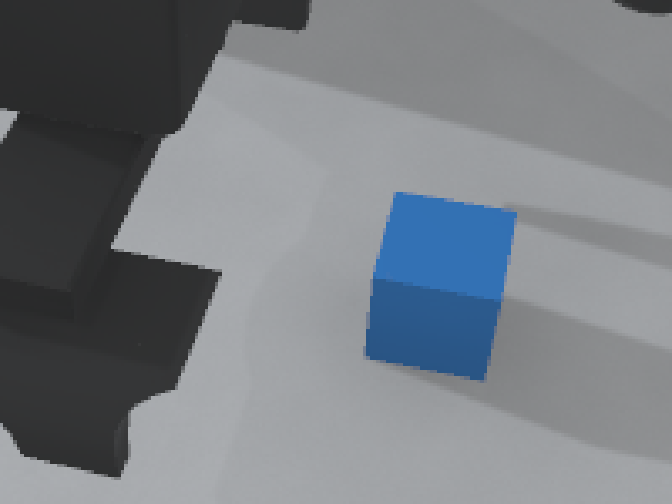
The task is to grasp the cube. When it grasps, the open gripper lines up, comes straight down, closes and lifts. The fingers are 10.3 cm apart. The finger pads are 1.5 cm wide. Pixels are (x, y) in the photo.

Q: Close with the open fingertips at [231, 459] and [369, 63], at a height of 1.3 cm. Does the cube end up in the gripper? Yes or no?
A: No
